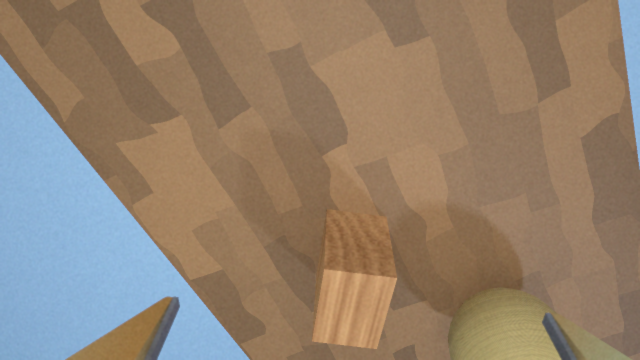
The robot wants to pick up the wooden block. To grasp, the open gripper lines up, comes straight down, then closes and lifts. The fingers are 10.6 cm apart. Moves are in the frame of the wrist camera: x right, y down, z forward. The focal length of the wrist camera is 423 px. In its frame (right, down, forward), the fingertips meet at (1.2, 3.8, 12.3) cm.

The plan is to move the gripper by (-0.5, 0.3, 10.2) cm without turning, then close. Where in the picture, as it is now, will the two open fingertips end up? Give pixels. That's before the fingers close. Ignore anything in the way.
(232, 251) and (431, 260)

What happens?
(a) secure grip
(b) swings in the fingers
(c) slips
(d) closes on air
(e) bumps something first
a
